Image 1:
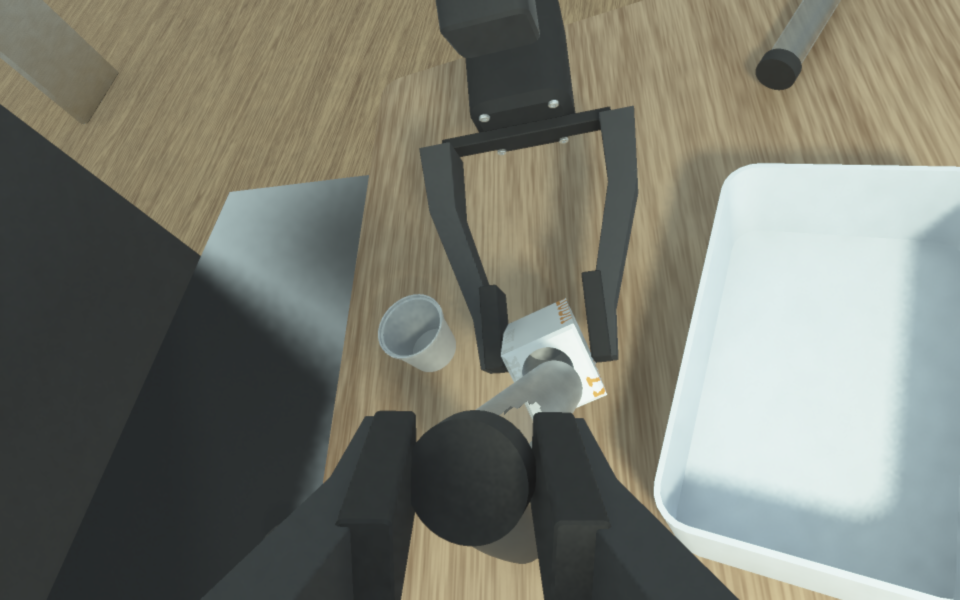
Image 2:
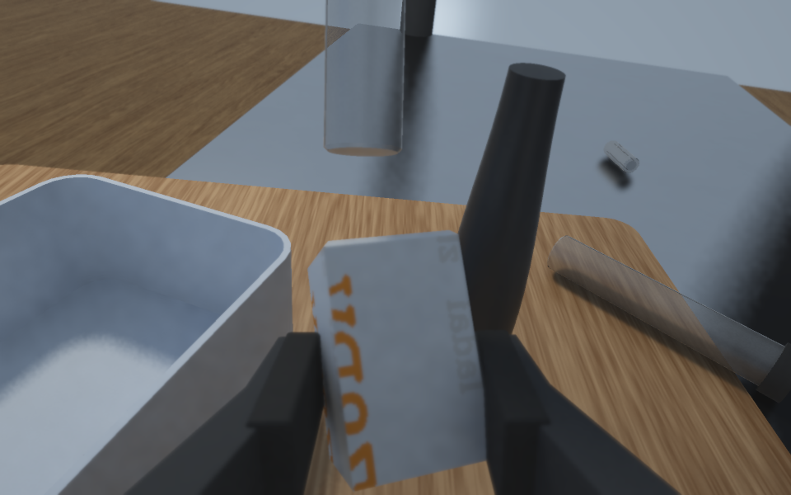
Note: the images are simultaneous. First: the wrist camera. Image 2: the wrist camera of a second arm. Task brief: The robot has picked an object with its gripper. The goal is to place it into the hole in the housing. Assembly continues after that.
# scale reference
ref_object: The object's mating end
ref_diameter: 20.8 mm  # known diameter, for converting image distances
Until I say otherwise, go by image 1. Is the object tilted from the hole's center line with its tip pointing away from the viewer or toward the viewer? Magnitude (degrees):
12° away
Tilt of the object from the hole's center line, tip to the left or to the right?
right
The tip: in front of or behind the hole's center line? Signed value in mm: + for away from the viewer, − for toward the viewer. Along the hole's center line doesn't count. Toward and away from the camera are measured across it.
-1.9
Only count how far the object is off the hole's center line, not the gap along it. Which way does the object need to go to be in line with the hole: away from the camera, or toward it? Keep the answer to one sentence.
It needs to go away from the camera.
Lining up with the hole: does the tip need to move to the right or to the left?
left
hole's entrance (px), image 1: (548, 372)
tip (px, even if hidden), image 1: (555, 387)
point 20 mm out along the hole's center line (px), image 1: (550, 388)
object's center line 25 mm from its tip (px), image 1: (544, 399)
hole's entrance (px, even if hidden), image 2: (383, 244)
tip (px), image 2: (362, 152)
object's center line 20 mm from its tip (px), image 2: (364, 75)
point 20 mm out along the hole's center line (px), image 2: (373, 171)
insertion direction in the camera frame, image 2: [0.14, 0.98, -0.15]
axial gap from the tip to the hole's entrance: 25.1 mm
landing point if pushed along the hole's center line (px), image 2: (375, 244)
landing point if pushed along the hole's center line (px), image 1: (552, 367)
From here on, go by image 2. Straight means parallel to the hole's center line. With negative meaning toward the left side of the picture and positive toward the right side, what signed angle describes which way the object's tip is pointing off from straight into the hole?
-9°
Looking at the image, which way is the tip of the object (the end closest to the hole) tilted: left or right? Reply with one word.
left
